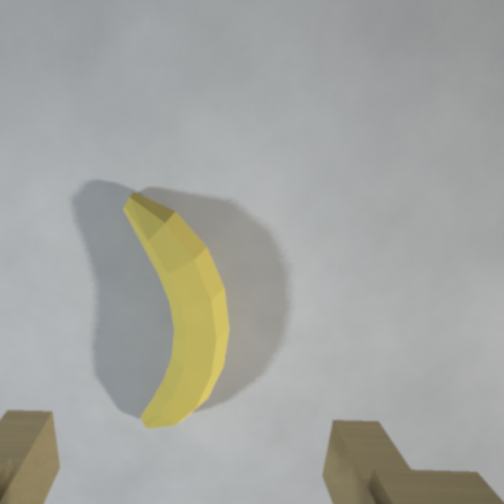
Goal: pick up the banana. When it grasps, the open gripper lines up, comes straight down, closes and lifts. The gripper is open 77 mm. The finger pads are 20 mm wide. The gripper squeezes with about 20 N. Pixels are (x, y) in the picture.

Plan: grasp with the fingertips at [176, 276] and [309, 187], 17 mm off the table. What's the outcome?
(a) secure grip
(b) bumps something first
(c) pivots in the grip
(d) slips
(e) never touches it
b
